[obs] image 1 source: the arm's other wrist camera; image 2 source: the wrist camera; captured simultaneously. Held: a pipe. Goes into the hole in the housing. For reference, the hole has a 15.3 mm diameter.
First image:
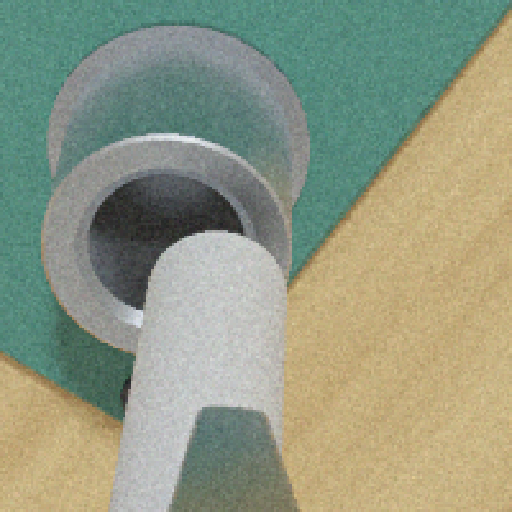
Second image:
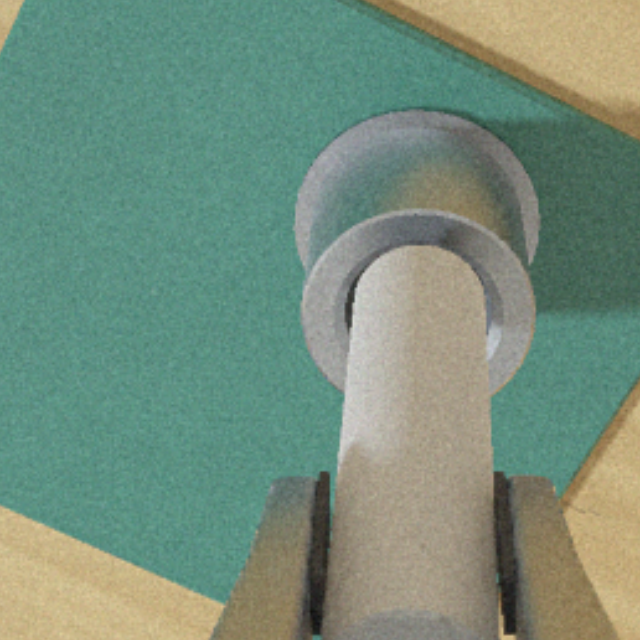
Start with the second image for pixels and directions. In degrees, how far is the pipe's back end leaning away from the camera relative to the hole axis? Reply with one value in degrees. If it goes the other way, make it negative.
1.1

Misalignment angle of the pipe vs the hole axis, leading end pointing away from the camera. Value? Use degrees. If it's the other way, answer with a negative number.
-1.1

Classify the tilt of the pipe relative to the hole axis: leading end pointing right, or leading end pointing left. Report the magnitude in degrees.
Right, 1.2°

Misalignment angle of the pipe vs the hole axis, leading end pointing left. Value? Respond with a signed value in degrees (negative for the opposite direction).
-1.2

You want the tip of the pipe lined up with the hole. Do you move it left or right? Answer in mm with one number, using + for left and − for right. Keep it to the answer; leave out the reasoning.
0.2

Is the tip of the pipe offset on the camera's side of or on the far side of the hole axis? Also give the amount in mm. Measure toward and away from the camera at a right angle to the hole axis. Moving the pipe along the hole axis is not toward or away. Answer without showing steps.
Camera's side, 5.1 mm

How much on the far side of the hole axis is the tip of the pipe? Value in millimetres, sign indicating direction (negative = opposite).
-5.1

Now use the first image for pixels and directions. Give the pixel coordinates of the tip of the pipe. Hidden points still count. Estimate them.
[217, 294]

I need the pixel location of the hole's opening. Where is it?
[166, 251]

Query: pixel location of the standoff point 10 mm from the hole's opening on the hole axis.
[160, 301]

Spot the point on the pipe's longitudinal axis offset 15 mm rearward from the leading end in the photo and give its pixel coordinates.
[209, 374]

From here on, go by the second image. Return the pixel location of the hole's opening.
[418, 318]

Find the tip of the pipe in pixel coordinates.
[419, 304]

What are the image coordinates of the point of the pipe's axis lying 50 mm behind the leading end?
[411, 612]

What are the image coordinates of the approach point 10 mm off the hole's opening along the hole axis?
[419, 363]

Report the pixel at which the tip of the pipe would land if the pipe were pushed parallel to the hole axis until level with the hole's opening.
[419, 273]

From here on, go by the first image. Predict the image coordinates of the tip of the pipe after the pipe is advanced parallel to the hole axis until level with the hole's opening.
[219, 257]

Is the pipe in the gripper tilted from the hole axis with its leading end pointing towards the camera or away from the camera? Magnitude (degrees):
Away, 1.2°
